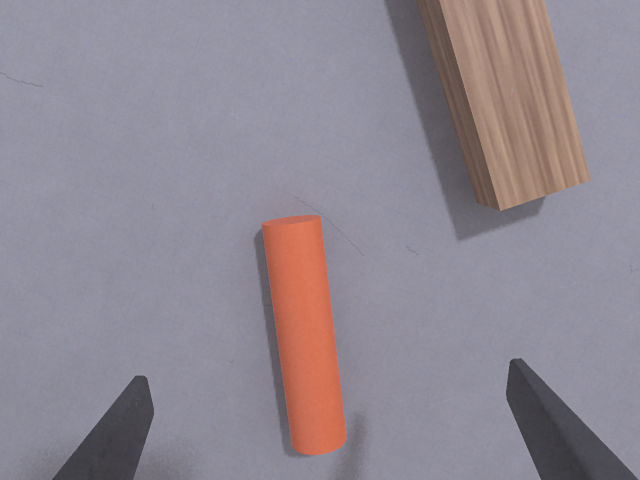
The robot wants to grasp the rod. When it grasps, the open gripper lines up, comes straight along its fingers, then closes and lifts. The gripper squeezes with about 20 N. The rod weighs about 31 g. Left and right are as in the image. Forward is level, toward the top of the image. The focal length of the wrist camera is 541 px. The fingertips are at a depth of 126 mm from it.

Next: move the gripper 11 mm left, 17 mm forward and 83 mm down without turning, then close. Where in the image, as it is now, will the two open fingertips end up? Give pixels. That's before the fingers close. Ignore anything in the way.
(184, 252) and (404, 242)

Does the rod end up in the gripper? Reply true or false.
true
